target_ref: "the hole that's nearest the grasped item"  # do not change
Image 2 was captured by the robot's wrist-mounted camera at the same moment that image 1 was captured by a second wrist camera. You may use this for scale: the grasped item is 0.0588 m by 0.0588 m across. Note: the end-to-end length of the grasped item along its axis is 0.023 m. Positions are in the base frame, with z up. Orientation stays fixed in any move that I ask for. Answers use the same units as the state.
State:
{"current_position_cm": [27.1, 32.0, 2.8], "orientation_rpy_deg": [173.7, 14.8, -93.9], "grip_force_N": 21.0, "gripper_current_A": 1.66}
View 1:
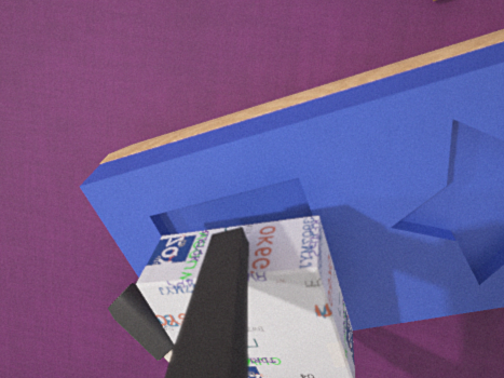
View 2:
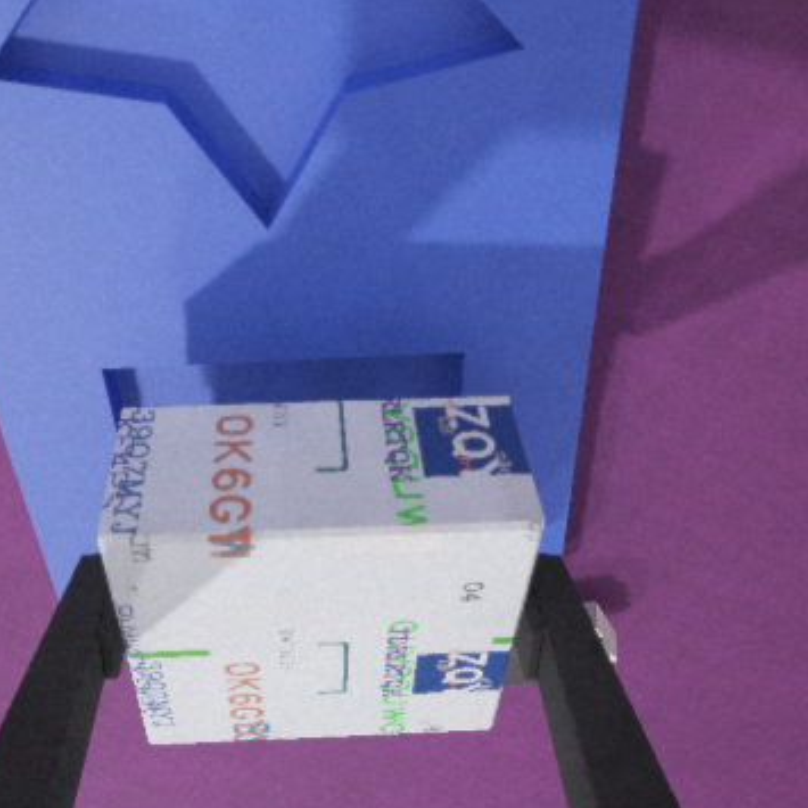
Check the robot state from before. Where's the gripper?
[27.1, 32.0, 2.8]
